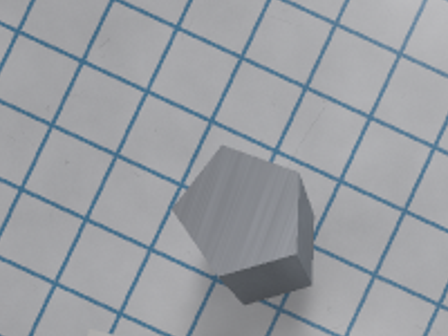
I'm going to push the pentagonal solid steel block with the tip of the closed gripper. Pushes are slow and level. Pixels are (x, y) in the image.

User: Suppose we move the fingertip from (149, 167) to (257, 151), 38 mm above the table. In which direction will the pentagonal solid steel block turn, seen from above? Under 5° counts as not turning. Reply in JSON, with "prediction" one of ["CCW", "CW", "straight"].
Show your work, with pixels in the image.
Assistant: In the image, it goes mostly right.
The center of mass is at (253, 231). Projected to the push's height, it's at (244, 216).
The push's line passes above the center of mass.
Pushing right, above the center of mass, turns it clockwise.
Answer: {"prediction": "CW"}
